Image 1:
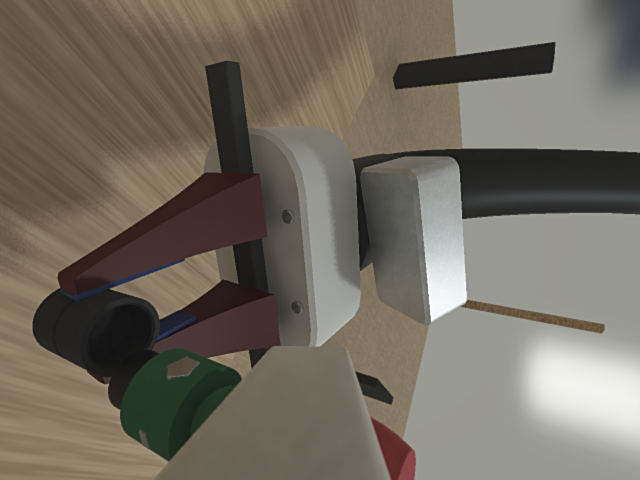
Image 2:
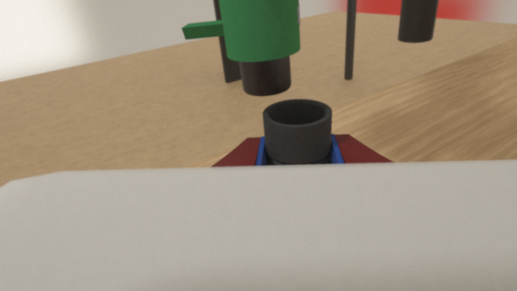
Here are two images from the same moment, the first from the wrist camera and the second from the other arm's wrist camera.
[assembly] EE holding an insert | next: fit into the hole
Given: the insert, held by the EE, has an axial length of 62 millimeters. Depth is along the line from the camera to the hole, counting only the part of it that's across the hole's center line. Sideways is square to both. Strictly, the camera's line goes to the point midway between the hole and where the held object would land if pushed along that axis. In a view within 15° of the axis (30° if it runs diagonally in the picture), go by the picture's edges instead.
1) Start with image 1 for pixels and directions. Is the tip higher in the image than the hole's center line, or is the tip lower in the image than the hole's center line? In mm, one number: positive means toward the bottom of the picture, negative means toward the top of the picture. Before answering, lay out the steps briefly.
Tip at [136, 378], hole at [123, 336]
Gap along the axis ≈ 6.2 mm
Pushed straight in, it lands at [120, 370]
Its miss has a component of 33.4 px toward the bottom of the picture
Scale that way ≈ 4.89 px/mm
Offset = 33.4 / 4.89 = 6.8 mm
So: 6.8
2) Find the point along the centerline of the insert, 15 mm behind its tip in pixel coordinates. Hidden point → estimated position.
[180, 400]
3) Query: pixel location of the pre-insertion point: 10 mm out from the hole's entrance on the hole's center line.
[150, 346]
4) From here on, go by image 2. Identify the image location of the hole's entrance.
[296, 111]
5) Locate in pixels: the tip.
[267, 87]
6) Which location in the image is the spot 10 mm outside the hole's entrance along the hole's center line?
[296, 75]
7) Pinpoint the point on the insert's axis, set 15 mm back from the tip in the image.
[261, 30]
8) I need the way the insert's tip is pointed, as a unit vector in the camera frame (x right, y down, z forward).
[0.11, 0.86, 0.49]
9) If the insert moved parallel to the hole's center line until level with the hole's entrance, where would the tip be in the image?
[268, 109]
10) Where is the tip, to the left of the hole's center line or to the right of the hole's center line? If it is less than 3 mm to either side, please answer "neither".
left
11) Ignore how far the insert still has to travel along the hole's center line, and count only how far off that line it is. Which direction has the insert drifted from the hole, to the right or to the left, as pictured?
It has drifted to the left.
